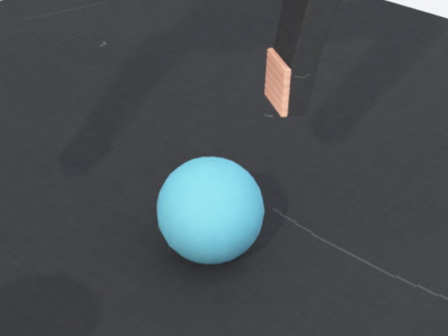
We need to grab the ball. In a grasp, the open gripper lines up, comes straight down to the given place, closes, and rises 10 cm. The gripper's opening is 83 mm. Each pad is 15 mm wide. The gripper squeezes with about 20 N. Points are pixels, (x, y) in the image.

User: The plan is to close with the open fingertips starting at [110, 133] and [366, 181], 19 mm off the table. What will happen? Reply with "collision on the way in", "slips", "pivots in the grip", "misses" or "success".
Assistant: misses
